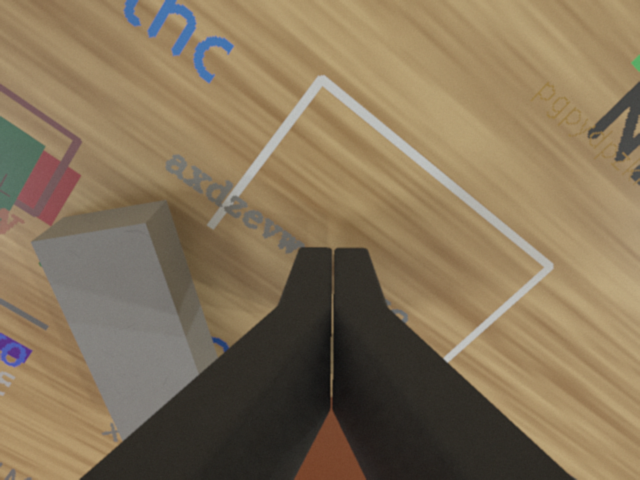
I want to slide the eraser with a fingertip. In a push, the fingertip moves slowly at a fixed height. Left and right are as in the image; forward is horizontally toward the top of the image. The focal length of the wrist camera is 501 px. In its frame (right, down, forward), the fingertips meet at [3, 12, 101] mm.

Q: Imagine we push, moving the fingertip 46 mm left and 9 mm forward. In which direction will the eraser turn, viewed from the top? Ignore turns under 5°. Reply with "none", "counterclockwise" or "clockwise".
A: counterclockwise

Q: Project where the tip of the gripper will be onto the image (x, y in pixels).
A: [99, 252]

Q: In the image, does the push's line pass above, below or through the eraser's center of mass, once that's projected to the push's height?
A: Above it

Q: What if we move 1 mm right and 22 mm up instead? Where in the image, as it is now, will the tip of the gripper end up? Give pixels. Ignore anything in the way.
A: [340, 370]

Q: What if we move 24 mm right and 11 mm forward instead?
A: [460, 249]

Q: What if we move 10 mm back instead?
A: [332, 338]

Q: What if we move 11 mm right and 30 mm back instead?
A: [381, 413]
